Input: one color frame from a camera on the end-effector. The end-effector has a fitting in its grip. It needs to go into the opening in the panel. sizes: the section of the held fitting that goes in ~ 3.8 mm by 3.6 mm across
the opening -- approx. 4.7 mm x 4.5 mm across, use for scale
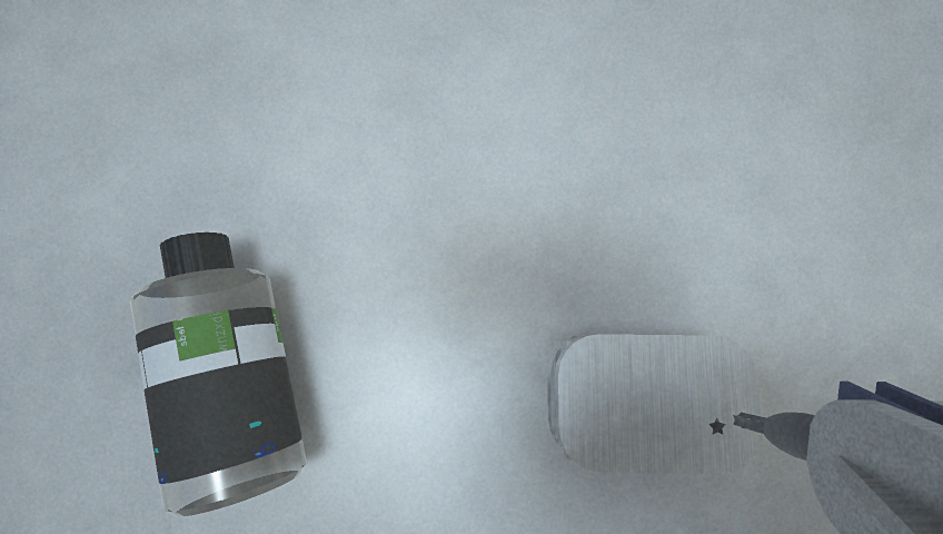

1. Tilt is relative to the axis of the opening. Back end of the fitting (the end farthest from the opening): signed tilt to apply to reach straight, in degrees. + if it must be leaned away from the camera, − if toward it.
-7°
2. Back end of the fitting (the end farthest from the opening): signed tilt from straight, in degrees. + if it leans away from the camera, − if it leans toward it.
7°
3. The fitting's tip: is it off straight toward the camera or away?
Toward, by 7°.
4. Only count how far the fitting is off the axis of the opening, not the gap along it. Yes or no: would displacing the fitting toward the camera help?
No
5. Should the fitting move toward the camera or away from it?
away
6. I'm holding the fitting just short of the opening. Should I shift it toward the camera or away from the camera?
I should shift it away from the camera.
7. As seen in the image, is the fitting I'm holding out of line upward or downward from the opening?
upward
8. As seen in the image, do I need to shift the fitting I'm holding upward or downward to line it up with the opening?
downward
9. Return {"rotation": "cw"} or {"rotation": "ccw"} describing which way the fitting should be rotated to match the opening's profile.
{"rotation": "ccw"}
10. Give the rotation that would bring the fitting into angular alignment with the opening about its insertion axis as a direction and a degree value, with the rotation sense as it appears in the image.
anticlockwise 20 deg
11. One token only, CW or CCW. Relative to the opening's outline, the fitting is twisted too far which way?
CW
